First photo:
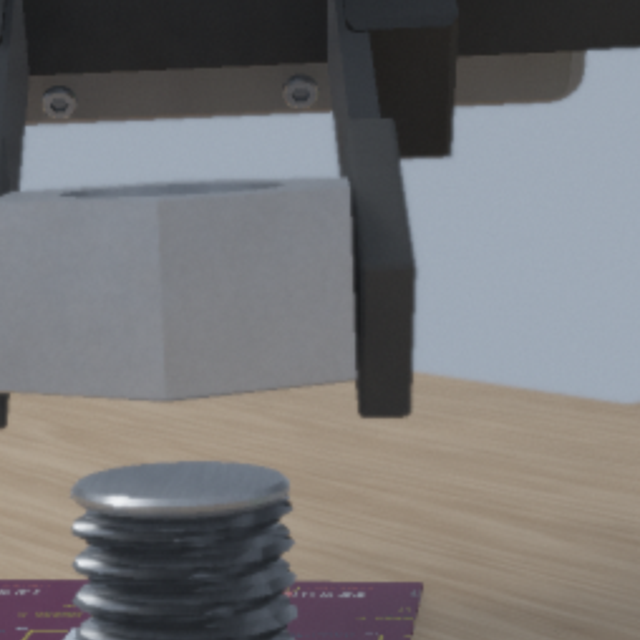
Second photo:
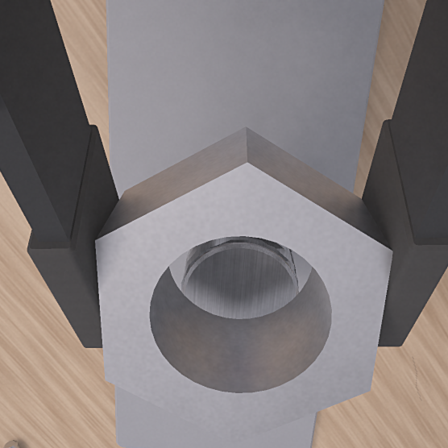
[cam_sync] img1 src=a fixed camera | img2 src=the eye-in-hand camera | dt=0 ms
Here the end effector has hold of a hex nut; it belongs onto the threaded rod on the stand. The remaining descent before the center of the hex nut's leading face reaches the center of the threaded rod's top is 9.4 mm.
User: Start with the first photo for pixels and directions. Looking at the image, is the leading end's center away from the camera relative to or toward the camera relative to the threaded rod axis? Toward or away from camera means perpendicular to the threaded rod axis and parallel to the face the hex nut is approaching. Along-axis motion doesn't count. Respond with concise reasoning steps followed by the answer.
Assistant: The first photo: leading end at (179, 373), threaded rod at (179, 479)
The second photo: leading end at (240, 256), threaded rod at (240, 298)
Let g be the gap along the axis, d the offset away from the first photo's camera, and s the offset to the right in the first photo
s ≈ 0.4 mm
In the first photo it looks 11.8 mm out along the axis: 0.98 g + 0.18 d = 11.8
In the second photo it looks -7.2 mm out along the axis: 0.5 g - 0.87 d - 0.02 s = -7.2
Solving: g = 9.5 mm, d = 13.7 mm
Final answer: Away
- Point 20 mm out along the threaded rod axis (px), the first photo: (172, 290)
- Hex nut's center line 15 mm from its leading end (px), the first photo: (173, 238)
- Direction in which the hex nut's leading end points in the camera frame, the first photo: [0.05, 0.99, 0.11]
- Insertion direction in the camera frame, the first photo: [0.05, 0.99, 0.11]
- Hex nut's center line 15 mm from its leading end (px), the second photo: (240, 300)
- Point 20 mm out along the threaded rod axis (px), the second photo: (240, 359)
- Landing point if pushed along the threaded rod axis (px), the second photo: (240, 234)
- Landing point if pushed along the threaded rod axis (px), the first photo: (182, 457)
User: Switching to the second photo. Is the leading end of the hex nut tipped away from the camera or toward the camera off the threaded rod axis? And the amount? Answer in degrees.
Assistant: 0 deg
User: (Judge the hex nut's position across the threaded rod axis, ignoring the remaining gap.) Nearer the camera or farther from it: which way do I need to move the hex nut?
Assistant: Farther from it.
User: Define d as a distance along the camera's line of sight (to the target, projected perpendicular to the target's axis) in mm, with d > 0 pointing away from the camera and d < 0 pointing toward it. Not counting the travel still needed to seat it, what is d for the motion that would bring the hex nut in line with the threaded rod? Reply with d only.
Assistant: 13.7
